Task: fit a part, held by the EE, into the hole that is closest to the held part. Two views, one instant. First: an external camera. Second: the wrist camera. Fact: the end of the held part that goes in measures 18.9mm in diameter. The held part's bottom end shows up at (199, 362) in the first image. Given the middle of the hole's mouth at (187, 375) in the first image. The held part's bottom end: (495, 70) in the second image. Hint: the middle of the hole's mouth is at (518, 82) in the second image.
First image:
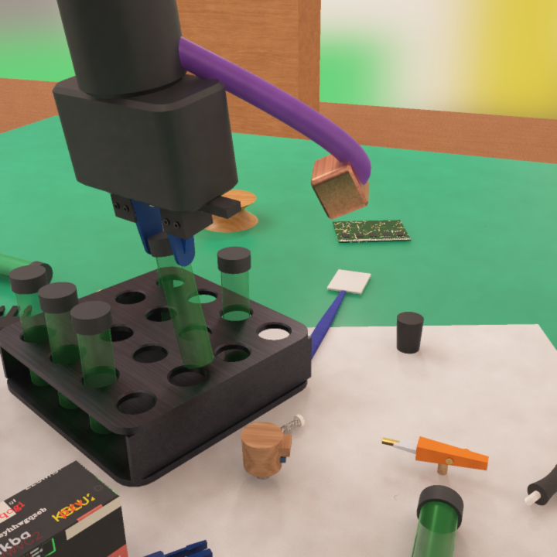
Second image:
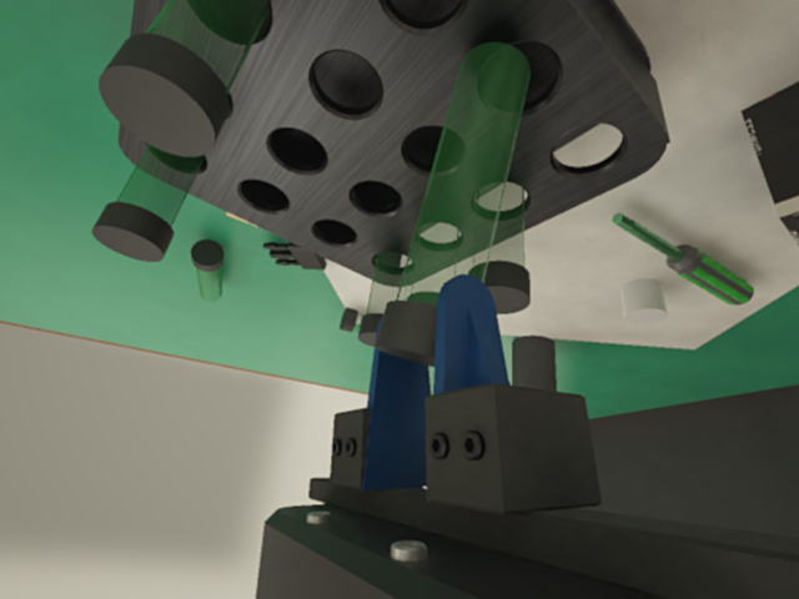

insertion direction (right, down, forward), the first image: [0.01, 0.90, 0.43]
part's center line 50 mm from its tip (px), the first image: (179, 285)
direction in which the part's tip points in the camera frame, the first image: [0.20, 0.94, 0.27]
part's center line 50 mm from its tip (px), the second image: (454, 234)
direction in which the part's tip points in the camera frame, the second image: [0.26, -0.94, 0.23]
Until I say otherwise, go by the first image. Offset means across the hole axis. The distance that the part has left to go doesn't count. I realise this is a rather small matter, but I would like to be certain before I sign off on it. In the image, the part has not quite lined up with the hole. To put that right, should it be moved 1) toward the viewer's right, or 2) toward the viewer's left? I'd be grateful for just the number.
2
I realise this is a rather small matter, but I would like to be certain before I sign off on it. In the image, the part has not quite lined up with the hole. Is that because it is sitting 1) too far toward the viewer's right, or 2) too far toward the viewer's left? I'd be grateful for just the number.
1
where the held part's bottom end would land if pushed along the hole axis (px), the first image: (199, 368)
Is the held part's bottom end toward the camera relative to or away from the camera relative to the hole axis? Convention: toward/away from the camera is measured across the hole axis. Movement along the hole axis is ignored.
away
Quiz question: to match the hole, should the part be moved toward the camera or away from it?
Toward it
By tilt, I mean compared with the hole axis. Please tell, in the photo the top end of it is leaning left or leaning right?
left
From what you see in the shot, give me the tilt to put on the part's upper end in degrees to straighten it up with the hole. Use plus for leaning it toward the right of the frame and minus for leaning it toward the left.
9°
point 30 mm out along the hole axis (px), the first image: (183, 332)
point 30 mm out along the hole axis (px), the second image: (518, 158)
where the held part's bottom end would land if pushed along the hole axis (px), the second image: (495, 60)
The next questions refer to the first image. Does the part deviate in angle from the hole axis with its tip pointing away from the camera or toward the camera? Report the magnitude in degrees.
toward, 10°
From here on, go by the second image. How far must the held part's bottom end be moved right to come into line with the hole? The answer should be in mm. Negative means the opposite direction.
6.5
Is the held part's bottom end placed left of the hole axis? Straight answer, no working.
yes
